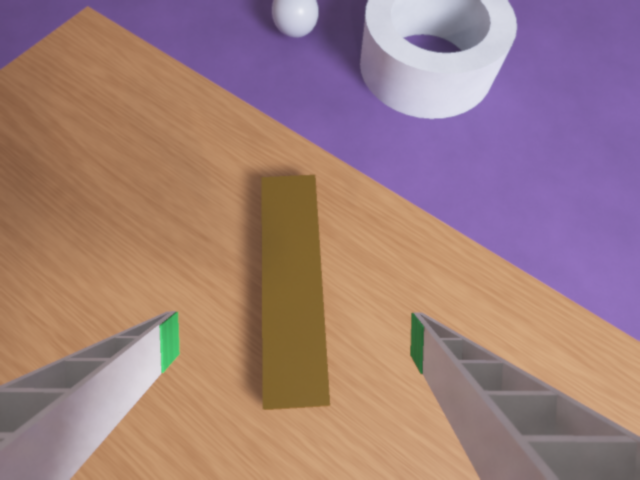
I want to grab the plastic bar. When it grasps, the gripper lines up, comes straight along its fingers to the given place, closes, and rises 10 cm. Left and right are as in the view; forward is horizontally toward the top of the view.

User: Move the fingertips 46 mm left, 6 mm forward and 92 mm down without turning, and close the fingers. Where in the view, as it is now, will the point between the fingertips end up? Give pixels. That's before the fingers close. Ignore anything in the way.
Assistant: (227, 353)

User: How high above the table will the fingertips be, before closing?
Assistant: 14 mm

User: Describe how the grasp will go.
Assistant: A finger hits the plastic bar on the way in.
